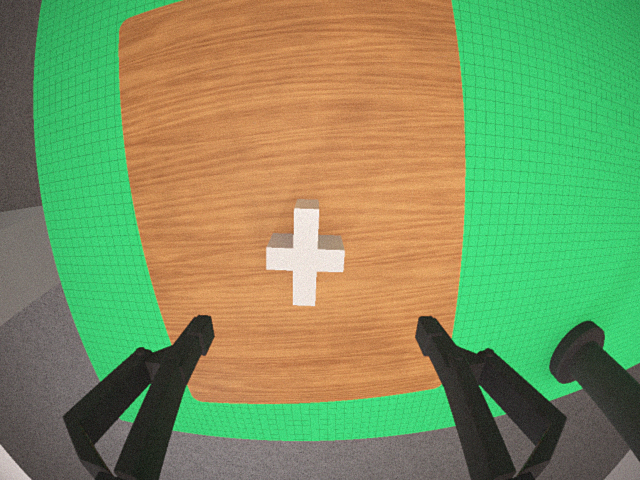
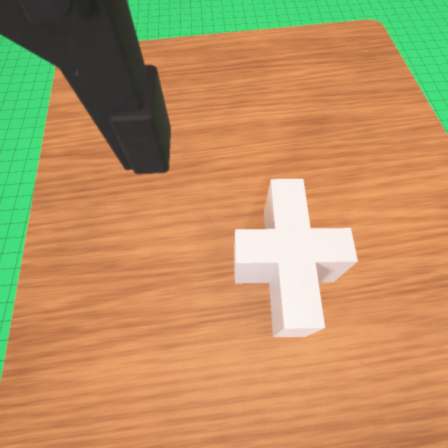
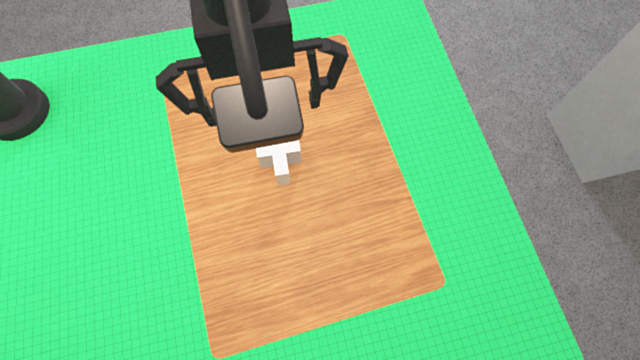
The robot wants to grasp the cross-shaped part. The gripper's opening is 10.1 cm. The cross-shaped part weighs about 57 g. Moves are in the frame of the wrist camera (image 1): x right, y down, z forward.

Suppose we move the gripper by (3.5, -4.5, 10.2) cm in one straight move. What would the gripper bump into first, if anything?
The cross-shaped part

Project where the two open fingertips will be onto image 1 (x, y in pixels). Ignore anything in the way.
(297, 237) and (420, 238)

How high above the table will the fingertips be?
0.1 cm

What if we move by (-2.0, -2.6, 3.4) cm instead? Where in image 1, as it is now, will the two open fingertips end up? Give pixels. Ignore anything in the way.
(199, 268) and (368, 269)

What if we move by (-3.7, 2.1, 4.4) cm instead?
(185, 335) and (337, 341)

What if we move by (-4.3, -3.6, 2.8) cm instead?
(161, 250) and (328, 252)

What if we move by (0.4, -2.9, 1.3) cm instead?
(226, 265) and (417, 266)
